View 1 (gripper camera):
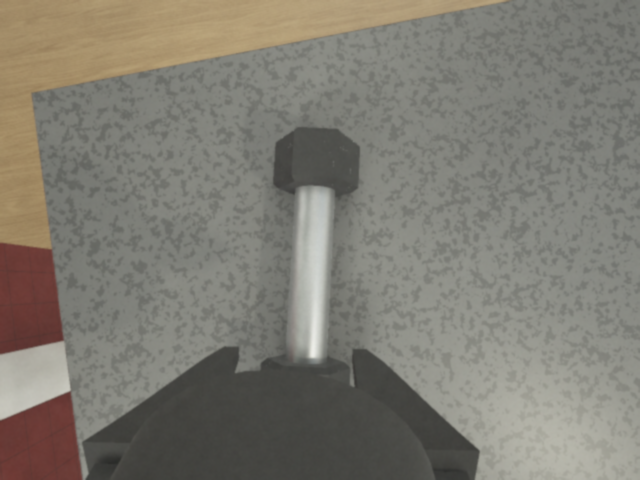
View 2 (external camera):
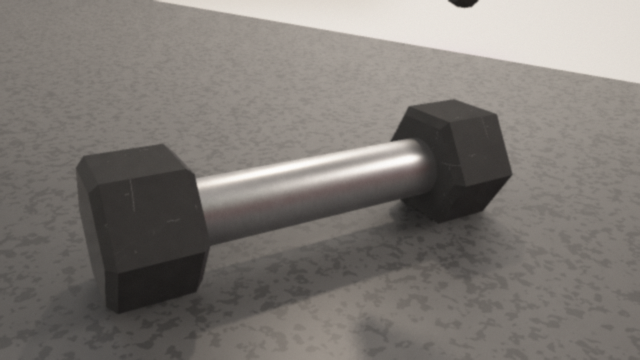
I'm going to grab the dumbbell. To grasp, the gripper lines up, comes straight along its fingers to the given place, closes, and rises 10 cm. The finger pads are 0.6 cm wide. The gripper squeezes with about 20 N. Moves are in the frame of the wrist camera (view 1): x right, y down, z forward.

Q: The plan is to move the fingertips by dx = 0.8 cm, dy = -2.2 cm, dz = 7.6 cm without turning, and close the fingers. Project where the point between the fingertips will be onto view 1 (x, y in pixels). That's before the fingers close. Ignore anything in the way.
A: (315, 281)

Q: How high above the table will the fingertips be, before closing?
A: 1.8 cm

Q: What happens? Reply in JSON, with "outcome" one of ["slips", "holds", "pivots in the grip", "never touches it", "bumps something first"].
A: {"outcome": "holds"}
